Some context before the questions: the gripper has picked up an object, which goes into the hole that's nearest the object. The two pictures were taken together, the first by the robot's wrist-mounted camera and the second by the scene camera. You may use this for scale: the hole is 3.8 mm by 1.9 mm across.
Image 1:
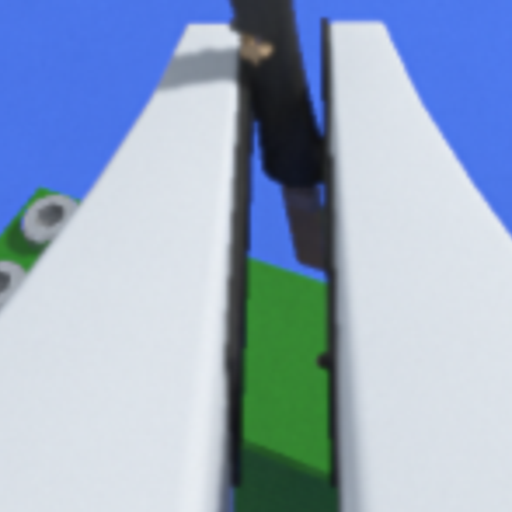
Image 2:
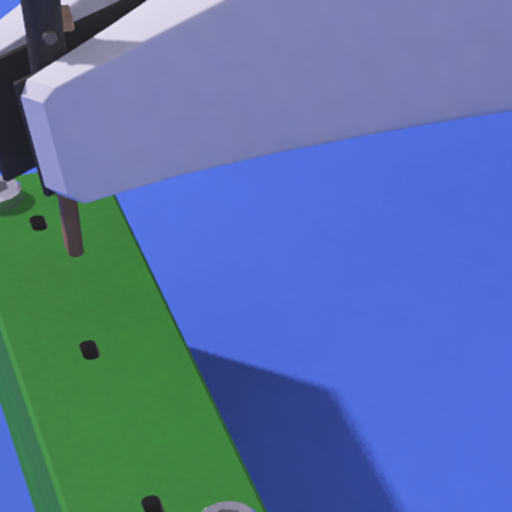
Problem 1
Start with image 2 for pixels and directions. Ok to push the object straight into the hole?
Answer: Yes. It's lined up and straight, so push it straight in.
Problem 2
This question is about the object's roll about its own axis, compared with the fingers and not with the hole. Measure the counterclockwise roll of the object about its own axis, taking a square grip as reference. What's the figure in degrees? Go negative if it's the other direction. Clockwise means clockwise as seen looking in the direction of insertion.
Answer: -28
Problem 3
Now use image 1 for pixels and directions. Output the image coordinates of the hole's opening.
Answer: [335, 363]
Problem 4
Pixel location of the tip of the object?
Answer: [315, 261]
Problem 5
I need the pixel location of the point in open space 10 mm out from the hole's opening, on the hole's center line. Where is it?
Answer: [320, 289]
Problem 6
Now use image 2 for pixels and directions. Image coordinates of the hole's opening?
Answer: [89, 349]
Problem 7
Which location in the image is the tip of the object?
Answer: [74, 248]
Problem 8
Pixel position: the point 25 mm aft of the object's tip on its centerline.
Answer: [45, 37]
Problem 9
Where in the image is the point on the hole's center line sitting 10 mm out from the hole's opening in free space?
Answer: [78, 276]
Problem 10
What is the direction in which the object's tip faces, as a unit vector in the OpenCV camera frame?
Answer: [-0.04, 0.82, 0.57]
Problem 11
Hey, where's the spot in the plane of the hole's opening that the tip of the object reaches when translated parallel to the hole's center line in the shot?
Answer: [89, 350]
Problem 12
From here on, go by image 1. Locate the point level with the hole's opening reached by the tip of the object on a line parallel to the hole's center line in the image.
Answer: [334, 363]
